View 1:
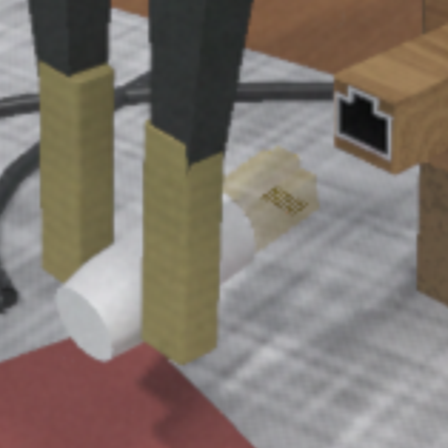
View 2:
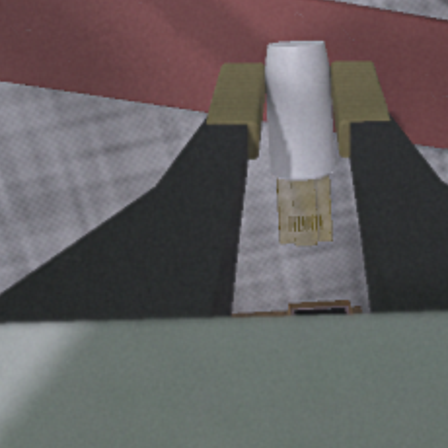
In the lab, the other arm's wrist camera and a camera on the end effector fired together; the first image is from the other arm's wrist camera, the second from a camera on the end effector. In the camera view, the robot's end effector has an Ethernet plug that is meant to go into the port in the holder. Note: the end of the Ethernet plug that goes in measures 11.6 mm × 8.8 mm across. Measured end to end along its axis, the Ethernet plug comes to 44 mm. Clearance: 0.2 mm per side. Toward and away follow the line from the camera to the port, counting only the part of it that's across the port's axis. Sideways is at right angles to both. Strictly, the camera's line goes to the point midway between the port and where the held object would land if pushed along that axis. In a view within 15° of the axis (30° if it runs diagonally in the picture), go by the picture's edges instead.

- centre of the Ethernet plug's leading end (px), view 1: [292, 177]
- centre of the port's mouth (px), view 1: [362, 125]
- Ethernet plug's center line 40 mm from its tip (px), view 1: [103, 310]
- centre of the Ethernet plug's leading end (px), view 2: [306, 238]
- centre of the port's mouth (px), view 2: [321, 317]
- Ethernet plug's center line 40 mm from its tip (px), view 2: [296, 60]
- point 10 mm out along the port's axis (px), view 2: [320, 277]
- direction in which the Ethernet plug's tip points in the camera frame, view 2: [0.05, 0.99, 0.09]
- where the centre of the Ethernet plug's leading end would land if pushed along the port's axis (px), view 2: [307, 315]
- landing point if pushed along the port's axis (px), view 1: [375, 137]
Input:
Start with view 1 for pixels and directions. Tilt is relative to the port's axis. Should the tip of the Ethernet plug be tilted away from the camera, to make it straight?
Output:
Yes
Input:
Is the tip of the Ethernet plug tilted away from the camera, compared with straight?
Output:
No
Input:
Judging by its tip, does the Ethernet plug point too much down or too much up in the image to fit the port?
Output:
up
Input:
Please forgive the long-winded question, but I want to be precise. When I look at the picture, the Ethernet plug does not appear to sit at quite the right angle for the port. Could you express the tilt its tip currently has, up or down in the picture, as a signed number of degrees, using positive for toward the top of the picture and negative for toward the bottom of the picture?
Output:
+7.5°
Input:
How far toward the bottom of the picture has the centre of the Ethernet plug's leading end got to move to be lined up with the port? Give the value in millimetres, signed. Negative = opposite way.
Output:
-2.7
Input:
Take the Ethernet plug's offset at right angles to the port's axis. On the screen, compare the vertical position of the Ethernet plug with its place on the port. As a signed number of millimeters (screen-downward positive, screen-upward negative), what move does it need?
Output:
-2.7 mm
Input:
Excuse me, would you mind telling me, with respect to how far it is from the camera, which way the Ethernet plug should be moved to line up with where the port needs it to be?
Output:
Farther from the camera
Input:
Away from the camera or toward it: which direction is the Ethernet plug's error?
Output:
Toward the camera.
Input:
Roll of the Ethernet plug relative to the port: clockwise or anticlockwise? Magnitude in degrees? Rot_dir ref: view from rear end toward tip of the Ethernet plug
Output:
clockwise, 2.4°
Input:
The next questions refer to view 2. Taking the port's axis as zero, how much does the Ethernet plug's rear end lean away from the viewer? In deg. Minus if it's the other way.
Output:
8.4
